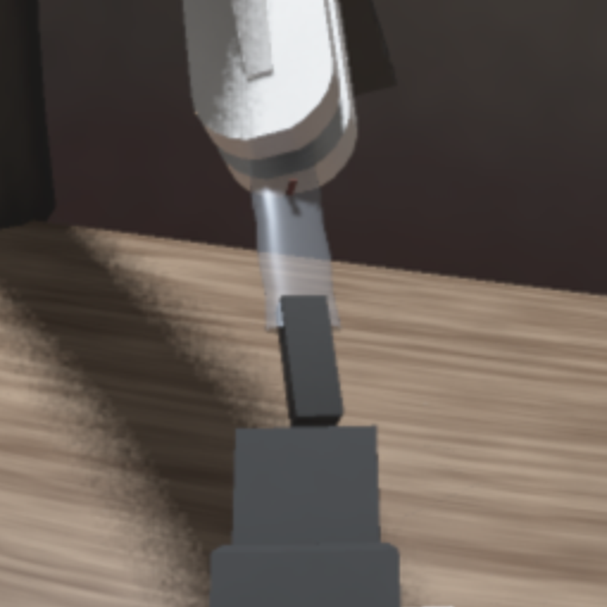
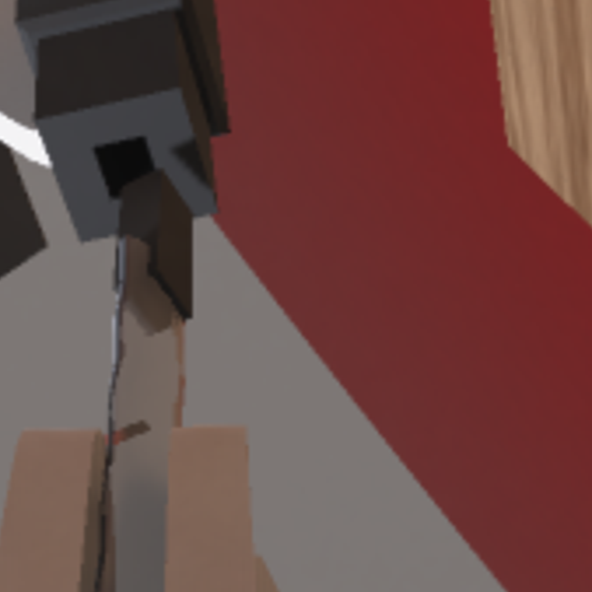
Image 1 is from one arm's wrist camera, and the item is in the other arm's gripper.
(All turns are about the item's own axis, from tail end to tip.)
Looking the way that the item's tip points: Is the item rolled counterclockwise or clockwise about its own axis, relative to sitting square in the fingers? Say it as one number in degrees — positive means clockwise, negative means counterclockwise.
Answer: -27

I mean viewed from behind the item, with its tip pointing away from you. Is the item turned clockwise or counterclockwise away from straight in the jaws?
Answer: counterclockwise

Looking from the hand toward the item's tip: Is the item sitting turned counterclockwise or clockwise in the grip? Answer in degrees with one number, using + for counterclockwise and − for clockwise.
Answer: 27
